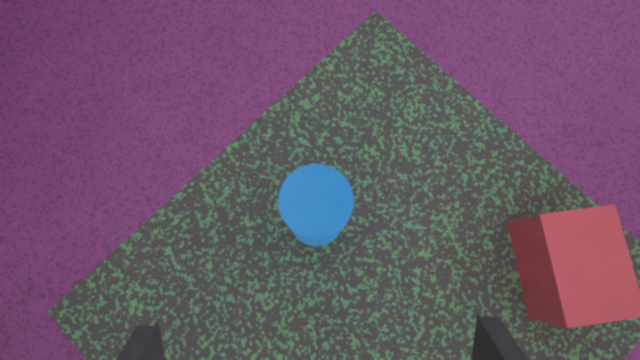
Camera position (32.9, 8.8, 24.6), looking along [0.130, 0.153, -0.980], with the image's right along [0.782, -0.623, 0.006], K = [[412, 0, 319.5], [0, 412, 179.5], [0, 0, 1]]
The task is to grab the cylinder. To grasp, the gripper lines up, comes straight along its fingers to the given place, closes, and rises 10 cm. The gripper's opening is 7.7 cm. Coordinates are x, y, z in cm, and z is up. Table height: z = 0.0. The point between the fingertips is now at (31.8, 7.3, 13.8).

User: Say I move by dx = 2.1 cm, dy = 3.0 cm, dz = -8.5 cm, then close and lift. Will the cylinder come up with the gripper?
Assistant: Yes.
